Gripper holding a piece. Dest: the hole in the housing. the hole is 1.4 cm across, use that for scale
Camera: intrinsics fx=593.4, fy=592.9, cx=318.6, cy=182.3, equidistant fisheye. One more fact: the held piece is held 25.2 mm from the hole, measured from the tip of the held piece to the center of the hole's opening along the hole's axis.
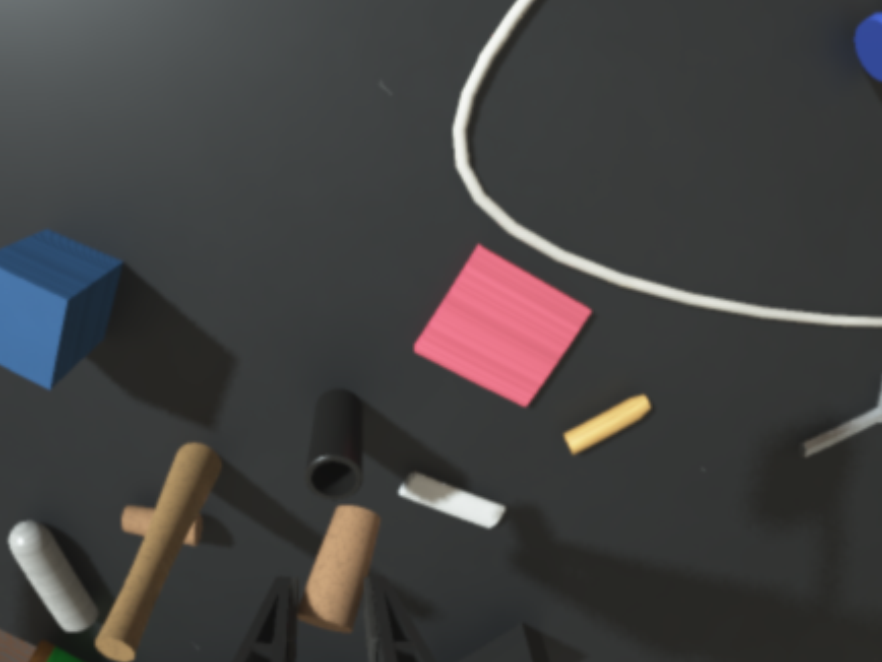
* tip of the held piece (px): (358, 515)
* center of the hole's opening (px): (333, 479)
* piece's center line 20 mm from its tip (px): (337, 581)
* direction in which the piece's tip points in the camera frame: [0.29, -0.59, 0.75]
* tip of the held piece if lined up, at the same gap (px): (329, 531)
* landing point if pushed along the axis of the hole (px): (359, 463)
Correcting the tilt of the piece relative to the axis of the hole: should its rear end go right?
yes
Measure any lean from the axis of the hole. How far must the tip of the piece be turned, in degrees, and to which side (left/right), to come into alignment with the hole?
13.3 degrees, left
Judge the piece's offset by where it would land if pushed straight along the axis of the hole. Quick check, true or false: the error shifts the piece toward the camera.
True
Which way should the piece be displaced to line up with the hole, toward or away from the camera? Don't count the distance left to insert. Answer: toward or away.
away
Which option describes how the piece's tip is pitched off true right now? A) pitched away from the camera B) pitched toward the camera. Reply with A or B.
B
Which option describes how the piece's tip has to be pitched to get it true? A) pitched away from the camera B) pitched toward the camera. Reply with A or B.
A
